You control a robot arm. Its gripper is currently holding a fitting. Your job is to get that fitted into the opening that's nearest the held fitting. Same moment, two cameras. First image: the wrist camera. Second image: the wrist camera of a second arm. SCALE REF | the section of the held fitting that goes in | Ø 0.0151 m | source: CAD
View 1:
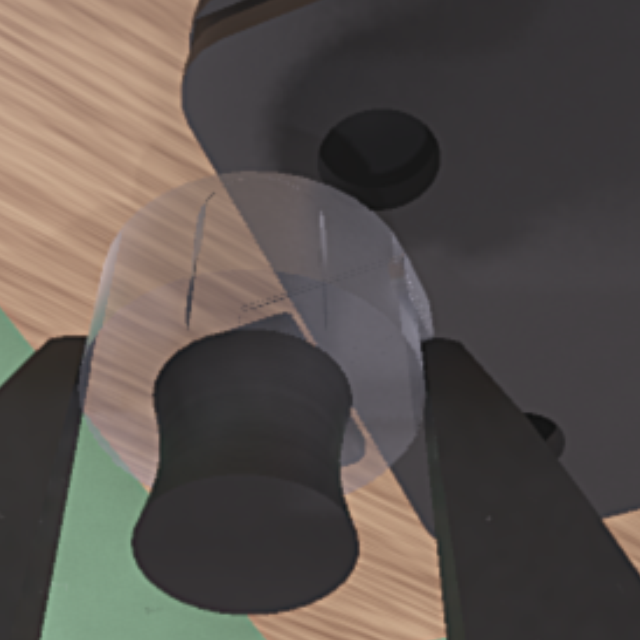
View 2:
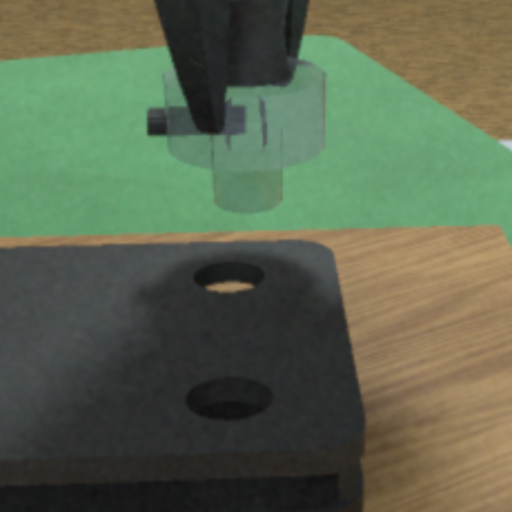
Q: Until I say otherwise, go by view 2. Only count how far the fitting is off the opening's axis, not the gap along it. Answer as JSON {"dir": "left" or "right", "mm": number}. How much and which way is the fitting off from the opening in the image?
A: {"dir": "right", "mm": 5}
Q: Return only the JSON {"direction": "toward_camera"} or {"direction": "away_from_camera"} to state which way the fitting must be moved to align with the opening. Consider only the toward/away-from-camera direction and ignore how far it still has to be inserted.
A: {"direction": "toward_camera"}
